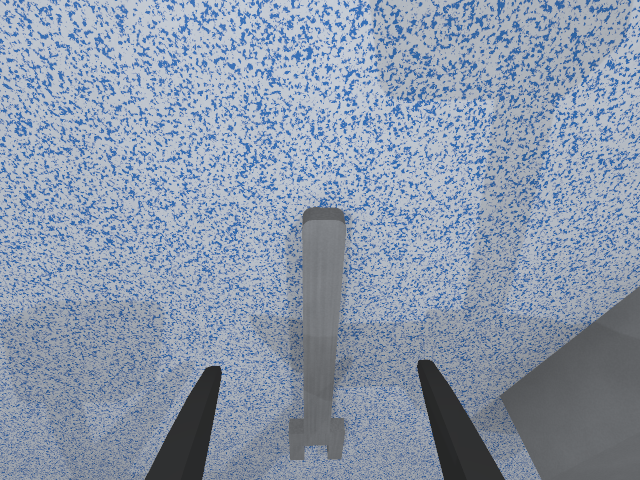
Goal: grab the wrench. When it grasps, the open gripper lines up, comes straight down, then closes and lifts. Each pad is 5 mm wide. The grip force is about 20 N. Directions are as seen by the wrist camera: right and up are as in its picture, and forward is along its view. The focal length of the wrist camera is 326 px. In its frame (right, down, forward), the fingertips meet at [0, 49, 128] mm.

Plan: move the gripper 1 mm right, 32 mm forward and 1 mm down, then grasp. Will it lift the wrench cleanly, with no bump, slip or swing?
Yes

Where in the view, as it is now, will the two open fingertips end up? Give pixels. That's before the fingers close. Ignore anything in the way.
[242, 345] and [399, 341]

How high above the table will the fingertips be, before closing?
7 mm
